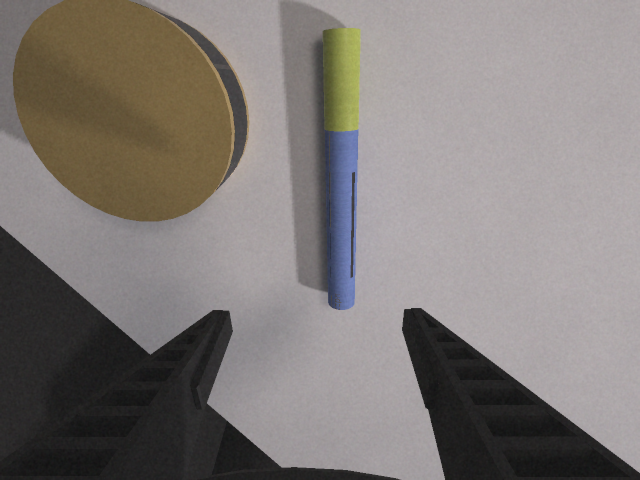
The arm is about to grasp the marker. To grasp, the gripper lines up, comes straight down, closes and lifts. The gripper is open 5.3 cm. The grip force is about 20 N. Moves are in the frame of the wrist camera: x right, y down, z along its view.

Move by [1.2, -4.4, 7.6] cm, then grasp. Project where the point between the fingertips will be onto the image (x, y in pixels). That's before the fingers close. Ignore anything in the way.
[341, 203]

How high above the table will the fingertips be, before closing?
0.5 cm

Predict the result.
It's held firmly, and lifts cleanly.

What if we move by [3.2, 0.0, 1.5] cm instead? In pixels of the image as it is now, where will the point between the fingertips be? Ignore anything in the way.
[407, 310]

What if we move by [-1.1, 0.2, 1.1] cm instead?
[285, 318]

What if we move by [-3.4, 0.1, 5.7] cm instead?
[246, 294]

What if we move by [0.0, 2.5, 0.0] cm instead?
[316, 399]
